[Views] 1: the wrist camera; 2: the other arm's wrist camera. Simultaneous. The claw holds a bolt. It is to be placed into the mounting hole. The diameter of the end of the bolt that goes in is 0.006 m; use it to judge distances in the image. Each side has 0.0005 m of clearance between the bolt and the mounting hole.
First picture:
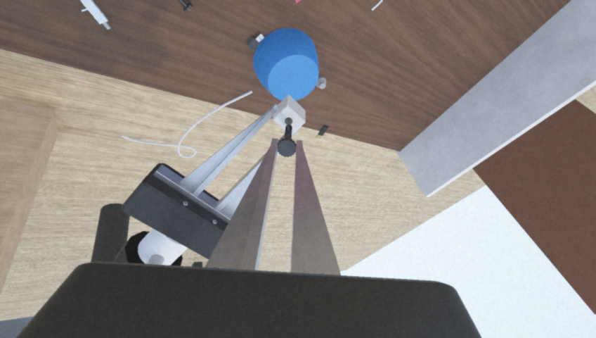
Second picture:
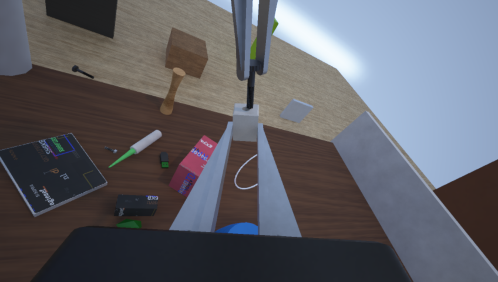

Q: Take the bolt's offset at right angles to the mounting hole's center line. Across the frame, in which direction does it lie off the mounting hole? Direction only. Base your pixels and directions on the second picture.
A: right
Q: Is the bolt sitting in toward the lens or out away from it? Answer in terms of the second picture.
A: in
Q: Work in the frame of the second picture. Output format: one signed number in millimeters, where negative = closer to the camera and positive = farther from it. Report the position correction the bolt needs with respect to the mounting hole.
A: 3
